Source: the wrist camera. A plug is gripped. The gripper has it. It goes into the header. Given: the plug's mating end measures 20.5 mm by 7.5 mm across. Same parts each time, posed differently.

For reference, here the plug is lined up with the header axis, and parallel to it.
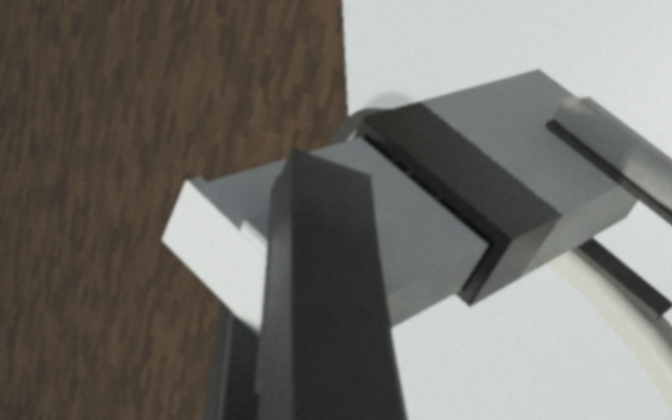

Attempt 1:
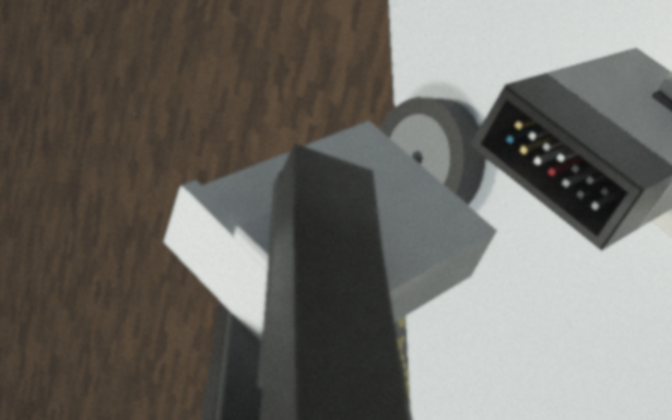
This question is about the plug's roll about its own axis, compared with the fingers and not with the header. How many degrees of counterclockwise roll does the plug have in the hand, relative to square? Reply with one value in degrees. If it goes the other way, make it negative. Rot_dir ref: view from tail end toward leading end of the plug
0

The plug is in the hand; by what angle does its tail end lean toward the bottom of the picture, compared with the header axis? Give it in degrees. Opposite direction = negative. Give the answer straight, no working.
+3

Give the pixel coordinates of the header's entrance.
(551, 167)

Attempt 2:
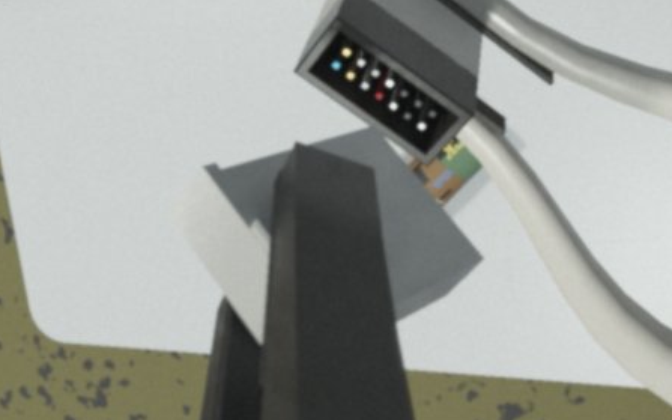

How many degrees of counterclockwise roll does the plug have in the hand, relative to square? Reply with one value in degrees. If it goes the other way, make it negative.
-12

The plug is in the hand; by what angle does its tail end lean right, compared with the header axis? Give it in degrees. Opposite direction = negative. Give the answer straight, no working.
-31

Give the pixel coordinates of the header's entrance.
(383, 94)

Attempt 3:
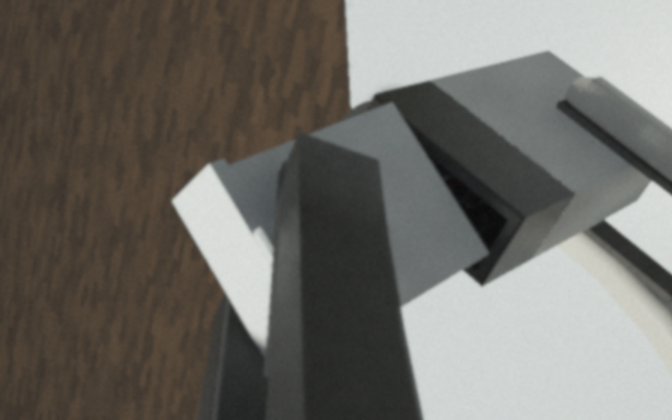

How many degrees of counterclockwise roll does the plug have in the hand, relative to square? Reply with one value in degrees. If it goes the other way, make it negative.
-22

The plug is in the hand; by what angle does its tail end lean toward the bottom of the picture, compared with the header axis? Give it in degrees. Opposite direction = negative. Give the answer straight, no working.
+3

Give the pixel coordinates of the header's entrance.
(425, 189)

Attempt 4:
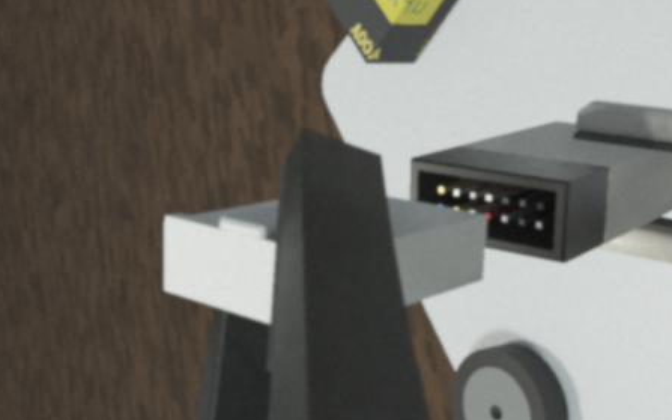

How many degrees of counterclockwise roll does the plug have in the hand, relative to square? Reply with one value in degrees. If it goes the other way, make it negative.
+31

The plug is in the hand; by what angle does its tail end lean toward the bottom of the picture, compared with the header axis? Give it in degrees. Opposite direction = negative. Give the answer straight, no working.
-3

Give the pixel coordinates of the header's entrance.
(482, 208)
